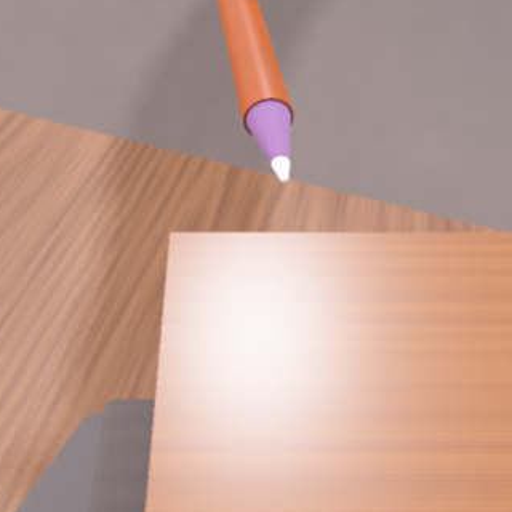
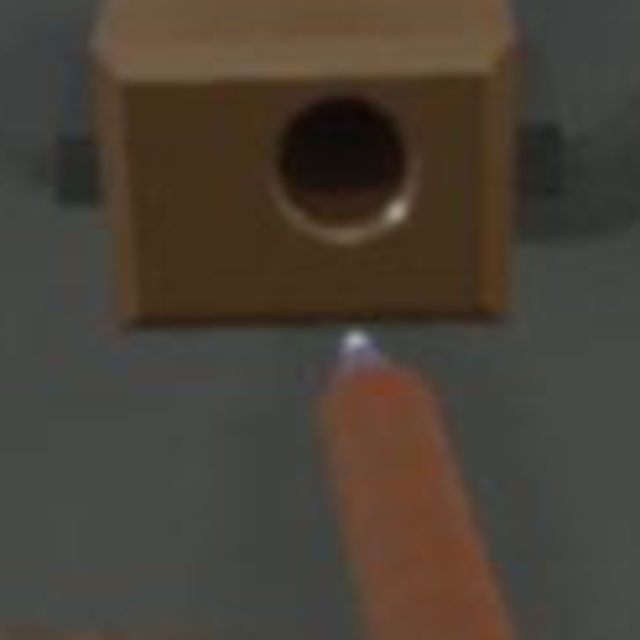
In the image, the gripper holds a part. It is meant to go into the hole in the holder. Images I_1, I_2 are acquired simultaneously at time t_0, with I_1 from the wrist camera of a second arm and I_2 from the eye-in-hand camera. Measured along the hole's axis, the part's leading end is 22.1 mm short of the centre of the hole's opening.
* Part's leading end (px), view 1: x=284, y=180
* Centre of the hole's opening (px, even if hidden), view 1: x=312, y=288
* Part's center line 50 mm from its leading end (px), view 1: x=239, y=8
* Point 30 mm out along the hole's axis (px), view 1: x=285, y=115
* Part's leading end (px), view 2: x=354, y=339
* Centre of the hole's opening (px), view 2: x=343, y=169
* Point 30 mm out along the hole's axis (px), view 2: x=346, y=318
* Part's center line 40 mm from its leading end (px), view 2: x=430, y=609
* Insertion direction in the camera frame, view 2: [0.00, -0.52, 0.86]
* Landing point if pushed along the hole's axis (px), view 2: x=351, y=228
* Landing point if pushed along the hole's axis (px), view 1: x=303, y=321
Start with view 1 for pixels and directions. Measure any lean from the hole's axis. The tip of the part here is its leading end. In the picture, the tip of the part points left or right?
right
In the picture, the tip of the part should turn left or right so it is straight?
left
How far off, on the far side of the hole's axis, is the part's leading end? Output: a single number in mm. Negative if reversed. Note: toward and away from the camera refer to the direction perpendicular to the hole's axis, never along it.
5
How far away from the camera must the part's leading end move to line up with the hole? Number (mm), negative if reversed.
-5
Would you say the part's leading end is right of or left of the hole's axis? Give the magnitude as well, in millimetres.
Left, 1 mm
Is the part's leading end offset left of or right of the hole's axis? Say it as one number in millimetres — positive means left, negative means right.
1
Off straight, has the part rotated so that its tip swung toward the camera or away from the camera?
Away from the camera
